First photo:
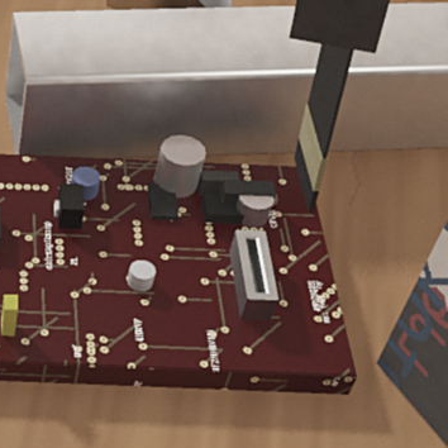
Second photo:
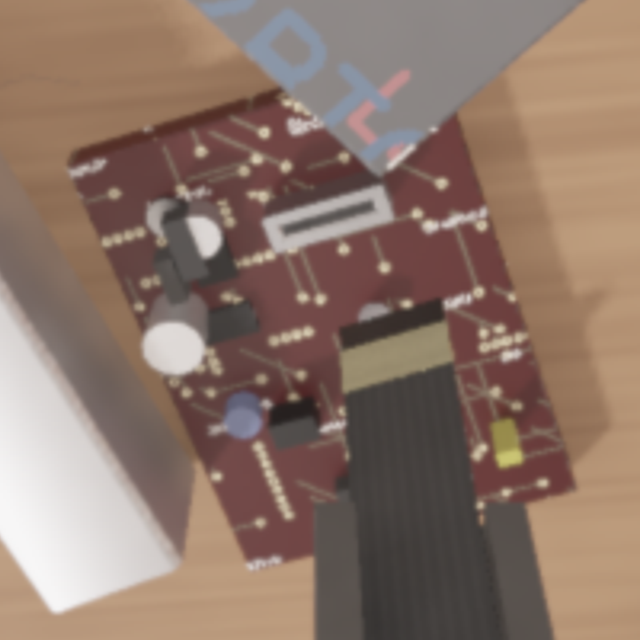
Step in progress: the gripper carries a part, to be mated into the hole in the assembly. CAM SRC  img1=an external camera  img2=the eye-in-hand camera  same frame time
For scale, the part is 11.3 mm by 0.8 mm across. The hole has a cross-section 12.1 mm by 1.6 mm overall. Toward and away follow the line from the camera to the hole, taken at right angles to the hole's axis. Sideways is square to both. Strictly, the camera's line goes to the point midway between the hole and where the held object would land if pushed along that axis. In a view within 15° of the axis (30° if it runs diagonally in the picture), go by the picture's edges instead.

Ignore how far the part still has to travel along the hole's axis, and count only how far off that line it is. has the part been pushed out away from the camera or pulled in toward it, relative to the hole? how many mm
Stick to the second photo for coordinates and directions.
pulled in toward the camera, 2 mm
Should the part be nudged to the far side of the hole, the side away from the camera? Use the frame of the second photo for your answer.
Yes
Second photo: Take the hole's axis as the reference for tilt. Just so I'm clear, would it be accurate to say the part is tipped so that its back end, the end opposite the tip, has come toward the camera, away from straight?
No
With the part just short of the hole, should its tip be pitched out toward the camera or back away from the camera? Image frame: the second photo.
Back away from the camera
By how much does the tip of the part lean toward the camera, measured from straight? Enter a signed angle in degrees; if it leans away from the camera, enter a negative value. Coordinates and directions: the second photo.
4.7°
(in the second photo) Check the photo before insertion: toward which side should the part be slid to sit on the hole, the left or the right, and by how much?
The left, 7 mm
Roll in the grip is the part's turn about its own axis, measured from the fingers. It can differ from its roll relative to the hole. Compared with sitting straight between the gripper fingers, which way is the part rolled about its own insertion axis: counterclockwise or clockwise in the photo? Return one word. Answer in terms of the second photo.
counterclockwise
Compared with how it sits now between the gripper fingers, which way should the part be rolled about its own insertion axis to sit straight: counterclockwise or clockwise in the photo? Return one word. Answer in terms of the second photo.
clockwise
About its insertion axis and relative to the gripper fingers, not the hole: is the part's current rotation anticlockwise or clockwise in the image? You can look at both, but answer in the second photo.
anticlockwise
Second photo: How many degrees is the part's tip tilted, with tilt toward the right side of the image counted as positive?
-1.6°
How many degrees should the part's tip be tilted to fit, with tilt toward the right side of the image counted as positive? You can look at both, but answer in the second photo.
1.6°
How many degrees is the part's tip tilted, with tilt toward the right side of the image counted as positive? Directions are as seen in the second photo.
-1.6°
